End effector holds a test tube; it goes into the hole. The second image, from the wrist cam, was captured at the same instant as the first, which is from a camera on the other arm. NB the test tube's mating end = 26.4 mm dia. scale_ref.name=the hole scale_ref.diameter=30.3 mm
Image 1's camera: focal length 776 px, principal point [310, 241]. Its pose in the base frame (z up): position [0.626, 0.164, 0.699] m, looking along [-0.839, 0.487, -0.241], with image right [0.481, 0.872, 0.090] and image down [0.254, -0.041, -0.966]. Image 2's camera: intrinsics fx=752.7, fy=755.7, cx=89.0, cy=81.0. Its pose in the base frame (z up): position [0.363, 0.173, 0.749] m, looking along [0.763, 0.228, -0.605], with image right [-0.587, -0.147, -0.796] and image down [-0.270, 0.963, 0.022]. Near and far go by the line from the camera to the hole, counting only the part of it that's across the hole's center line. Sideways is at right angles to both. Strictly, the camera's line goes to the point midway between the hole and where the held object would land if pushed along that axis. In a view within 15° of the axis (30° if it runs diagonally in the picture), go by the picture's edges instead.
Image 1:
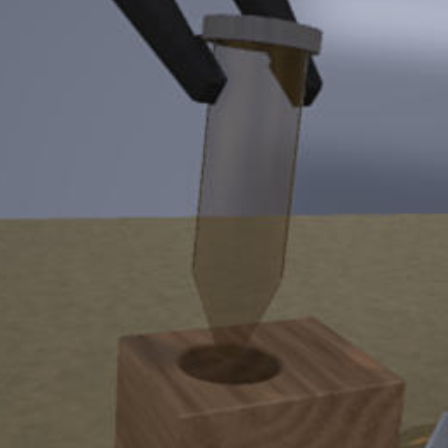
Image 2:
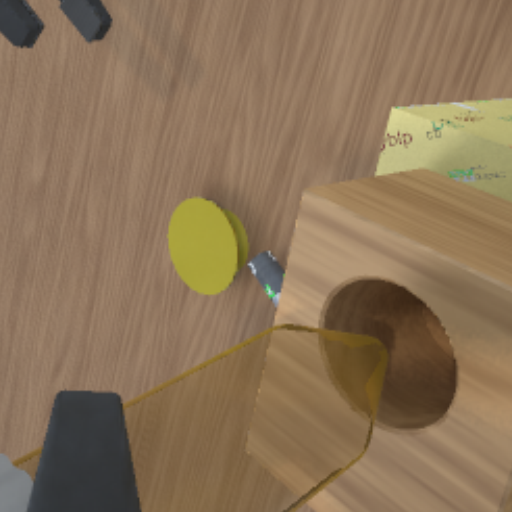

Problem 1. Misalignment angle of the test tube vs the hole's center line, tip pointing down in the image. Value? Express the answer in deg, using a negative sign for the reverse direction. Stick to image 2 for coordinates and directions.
-6

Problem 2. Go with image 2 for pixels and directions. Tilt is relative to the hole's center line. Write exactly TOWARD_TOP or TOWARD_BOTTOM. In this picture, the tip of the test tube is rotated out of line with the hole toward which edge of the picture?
TOWARD_TOP
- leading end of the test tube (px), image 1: [229, 353]
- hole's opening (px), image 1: [230, 361]
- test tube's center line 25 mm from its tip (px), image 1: [237, 270]
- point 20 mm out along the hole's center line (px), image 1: [234, 297]
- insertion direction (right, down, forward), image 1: [-0.09, 0.97, 0.24]
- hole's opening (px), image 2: [382, 353]
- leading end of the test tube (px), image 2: [373, 352]
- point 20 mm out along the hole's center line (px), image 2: [324, 378]
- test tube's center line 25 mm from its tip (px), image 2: [302, 397]
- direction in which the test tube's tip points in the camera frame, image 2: [0.76, -0.11, 0.64]
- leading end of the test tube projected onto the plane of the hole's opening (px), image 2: [381, 348]
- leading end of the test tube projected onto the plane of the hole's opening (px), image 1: [228, 362]
